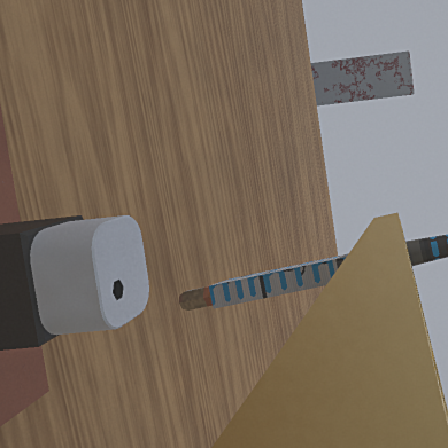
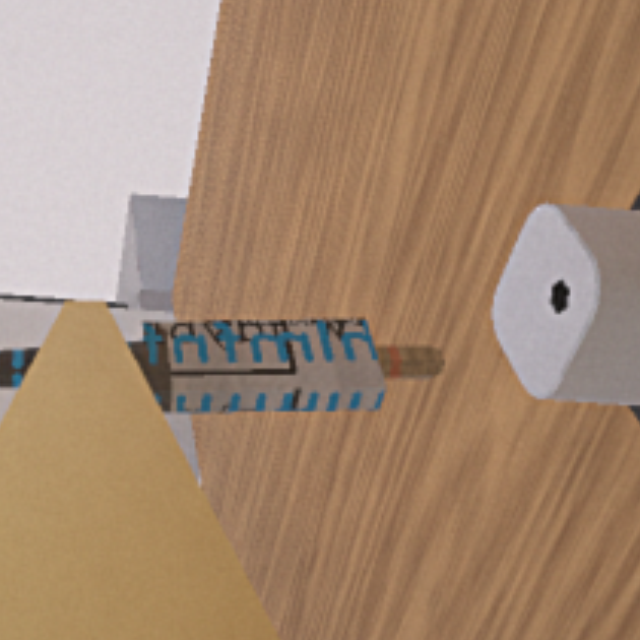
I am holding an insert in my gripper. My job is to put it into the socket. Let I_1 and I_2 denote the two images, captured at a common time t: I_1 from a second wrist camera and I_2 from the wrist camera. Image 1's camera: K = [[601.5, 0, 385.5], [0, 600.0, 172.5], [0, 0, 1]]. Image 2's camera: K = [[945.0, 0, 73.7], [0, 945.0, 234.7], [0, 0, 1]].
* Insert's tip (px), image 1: (182, 301)
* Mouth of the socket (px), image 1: (118, 289)
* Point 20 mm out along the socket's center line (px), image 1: (200, 281)
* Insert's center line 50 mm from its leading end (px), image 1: (419, 251)
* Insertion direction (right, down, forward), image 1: [-0.99, 0.11, 0.07]
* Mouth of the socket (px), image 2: (559, 296)
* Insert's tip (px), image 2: (440, 362)
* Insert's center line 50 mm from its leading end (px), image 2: (43, 368)
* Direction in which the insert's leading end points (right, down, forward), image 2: [1.00, -0.02, -0.02]
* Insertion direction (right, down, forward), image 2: [1.00, 0.08, 0.04]
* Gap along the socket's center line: 22.2 mm
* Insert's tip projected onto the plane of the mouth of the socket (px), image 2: (611, 374)
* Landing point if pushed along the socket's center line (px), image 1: (79, 311)

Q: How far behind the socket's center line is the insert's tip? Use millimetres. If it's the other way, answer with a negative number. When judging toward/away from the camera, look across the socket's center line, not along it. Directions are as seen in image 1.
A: -15.5

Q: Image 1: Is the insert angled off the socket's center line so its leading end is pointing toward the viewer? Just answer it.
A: No

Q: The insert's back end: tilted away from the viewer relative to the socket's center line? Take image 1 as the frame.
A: No

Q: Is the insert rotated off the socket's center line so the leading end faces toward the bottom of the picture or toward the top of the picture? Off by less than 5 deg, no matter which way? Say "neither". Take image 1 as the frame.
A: Down

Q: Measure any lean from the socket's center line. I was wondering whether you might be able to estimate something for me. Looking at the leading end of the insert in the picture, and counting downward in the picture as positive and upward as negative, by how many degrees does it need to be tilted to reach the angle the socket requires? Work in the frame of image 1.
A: -6°

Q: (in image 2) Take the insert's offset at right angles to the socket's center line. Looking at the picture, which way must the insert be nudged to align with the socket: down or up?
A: Up

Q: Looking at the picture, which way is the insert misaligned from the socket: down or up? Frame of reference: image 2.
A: Down

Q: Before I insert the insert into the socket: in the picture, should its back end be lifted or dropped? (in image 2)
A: Lifted

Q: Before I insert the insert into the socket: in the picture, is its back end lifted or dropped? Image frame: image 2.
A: Dropped
